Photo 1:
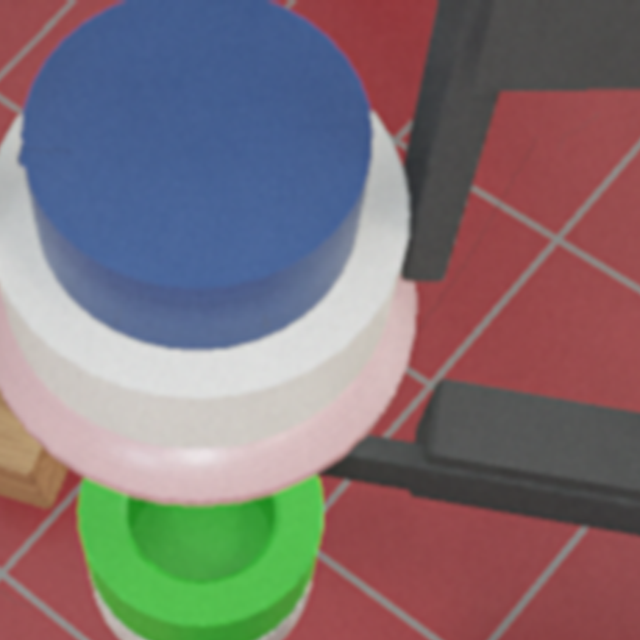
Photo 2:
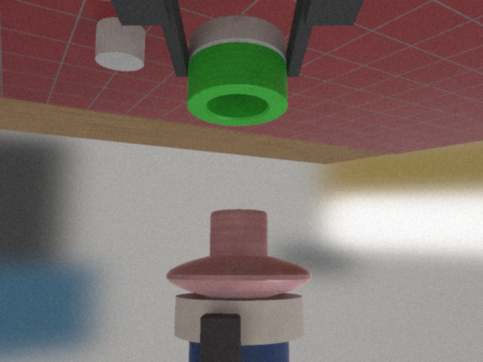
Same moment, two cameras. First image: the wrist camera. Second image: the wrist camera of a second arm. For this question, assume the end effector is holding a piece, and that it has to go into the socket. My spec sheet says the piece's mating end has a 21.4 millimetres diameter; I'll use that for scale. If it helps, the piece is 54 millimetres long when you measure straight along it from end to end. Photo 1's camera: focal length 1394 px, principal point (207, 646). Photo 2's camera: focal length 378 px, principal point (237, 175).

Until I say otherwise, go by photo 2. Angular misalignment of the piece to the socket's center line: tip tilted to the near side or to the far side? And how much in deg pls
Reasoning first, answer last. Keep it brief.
If it were straight, the piece would be seen about 82° from end-on
It's seen about 82° from end-on
Its rear end leans 82 - 82 = 0°
=> 0°

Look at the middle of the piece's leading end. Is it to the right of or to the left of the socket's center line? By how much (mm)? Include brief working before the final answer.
Tip at (238, 213), socket at (237, 108)
Gap along the axis ≈ 42.1 mm
Pushed straight in, it lands at (238, 108)
Its miss has a component of 1.5 px right
Scale that way ≈ 2.5 px/mm
Offset = 1.5 / 2.5 = 0.6 mm
=> right, 0.6 mm

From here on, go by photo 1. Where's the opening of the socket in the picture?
(200, 507)

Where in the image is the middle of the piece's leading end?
(198, 391)

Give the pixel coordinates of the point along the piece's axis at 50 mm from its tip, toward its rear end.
(197, 157)

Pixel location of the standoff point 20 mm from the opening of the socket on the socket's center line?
(200, 456)

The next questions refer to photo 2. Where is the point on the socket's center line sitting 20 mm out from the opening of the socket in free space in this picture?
(237, 156)

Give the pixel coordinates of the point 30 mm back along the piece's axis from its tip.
(239, 297)

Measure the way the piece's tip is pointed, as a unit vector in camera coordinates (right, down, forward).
[0.00, -0.97, 0.24]

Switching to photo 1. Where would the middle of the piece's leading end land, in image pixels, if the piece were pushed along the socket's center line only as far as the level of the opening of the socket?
(200, 511)
